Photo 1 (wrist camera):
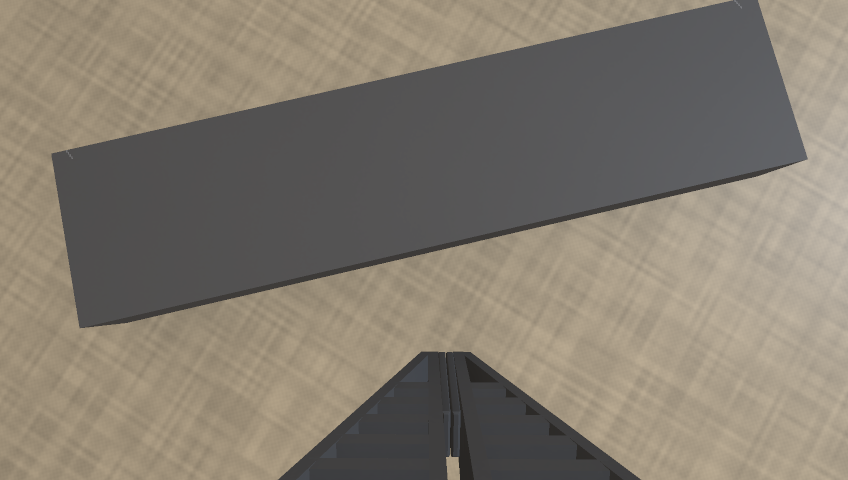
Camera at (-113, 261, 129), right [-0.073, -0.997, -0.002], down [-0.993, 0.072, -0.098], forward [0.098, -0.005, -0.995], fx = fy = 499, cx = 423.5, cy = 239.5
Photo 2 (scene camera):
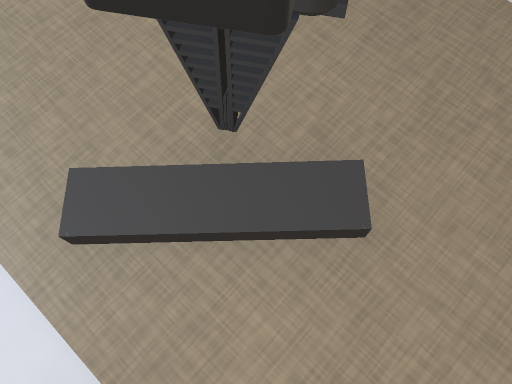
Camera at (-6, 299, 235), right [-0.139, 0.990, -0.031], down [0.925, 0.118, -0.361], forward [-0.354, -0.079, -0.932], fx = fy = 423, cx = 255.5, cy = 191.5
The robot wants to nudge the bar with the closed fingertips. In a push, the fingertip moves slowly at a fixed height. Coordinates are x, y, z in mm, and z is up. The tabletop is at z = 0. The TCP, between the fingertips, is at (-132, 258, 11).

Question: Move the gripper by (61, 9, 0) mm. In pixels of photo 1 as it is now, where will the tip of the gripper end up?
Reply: (388, 115)

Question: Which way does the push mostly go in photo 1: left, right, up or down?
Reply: up

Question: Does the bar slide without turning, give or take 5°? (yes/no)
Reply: no

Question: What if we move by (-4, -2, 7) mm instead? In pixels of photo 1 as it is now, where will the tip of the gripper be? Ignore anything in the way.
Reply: (456, 393)
